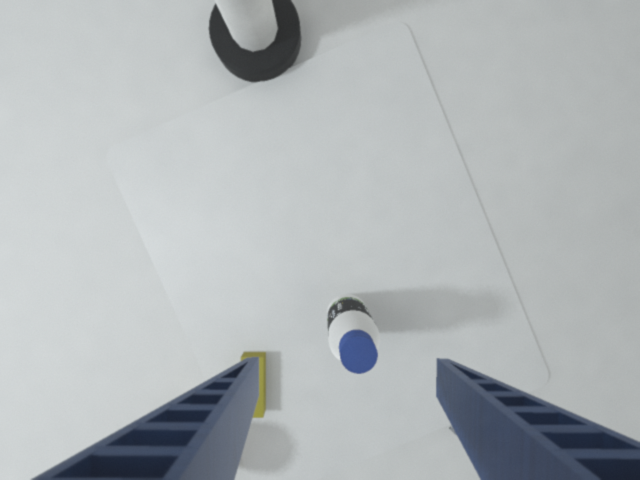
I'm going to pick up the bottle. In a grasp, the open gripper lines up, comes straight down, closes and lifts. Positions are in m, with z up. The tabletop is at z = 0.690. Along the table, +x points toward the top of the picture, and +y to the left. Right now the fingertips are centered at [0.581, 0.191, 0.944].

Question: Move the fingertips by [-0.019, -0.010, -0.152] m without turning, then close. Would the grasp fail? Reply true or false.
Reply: true

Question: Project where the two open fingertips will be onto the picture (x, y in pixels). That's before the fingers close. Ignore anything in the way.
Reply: [305, 317] and [387, 318]

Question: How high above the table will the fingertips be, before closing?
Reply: 0.102 m

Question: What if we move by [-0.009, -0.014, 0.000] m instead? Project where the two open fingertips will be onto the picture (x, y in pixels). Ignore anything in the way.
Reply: [298, 401] and [474, 402]

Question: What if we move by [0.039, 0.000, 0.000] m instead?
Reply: [258, 269] and [437, 270]

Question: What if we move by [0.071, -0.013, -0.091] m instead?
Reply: [304, 195] and [410, 196]

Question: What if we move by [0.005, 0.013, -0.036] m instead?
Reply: [243, 331] and [382, 332]

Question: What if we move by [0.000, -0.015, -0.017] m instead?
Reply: [303, 358] and [460, 359]

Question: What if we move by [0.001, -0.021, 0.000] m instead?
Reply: [317, 372] and [494, 373]
